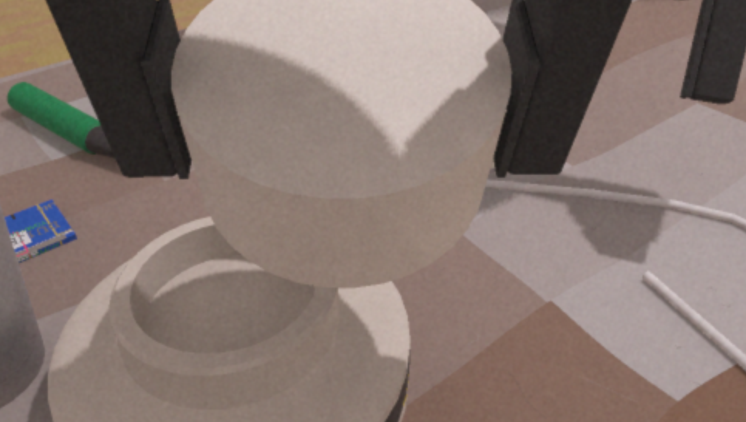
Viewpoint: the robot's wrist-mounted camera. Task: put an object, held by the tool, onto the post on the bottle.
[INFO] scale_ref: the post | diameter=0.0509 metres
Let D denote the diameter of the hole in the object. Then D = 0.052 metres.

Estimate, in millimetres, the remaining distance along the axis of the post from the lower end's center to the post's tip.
33.2 mm
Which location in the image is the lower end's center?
[343, 160]
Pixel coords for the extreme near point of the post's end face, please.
[225, 366]
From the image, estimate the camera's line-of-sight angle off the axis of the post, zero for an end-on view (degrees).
48°
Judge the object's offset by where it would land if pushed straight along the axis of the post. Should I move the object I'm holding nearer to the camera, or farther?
I should move it farther.
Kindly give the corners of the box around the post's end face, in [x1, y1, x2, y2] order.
[113, 213, 332, 367]
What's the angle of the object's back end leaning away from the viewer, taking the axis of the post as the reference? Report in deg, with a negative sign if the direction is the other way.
-18
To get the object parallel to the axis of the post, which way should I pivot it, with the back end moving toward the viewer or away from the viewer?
Away
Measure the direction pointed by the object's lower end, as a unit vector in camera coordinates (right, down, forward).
[-0.01, 0.62, 0.78]
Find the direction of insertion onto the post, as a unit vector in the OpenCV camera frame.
[0.02, 0.84, 0.55]
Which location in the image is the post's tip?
[225, 280]
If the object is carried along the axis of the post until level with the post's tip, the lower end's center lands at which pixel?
[347, 284]
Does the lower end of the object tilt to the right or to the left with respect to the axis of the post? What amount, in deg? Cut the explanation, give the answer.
Right, 1°
